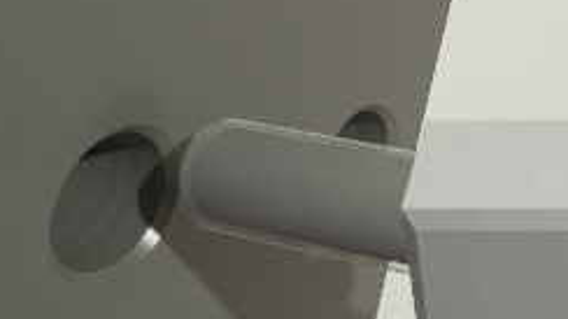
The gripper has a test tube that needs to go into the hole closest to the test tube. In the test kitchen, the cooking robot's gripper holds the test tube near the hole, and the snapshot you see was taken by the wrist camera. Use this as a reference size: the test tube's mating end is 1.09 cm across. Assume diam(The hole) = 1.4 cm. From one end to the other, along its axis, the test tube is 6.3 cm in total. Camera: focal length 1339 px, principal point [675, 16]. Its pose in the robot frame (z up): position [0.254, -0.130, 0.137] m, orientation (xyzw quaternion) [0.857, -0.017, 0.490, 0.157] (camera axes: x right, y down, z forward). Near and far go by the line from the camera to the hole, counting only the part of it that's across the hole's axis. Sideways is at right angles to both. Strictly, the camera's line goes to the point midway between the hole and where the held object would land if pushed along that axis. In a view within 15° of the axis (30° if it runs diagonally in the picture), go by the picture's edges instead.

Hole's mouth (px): [118, 205]
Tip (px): [214, 172]
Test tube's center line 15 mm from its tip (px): [341, 198]
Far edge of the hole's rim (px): [162, 220]
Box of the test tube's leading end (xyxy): [177, 122, 248, 222]
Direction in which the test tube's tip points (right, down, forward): [-0.92, -0.12, 0.38]
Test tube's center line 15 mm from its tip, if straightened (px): [338, 220]
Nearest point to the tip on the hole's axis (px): [163, 223]
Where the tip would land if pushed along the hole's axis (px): [169, 155]
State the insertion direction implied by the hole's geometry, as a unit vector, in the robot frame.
[-0.12, 0.03, -0.99]
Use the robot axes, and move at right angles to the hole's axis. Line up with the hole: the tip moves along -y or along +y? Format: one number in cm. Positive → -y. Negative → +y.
0.3
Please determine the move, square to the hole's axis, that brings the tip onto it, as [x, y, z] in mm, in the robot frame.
[-6.4, -3.1, 0.7]
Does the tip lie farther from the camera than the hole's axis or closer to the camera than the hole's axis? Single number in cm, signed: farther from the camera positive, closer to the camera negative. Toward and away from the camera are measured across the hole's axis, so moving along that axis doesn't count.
0.4
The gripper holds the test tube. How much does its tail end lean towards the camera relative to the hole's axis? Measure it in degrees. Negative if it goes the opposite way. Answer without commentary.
4
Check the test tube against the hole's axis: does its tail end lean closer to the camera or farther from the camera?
Closer
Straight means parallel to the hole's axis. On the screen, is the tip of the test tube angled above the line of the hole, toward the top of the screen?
No
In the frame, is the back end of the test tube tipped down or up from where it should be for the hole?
up
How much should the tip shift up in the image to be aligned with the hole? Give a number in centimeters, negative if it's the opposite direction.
-0.6
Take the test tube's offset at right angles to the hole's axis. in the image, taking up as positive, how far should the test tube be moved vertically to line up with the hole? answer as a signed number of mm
-6 mm
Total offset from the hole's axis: 0.7 cm
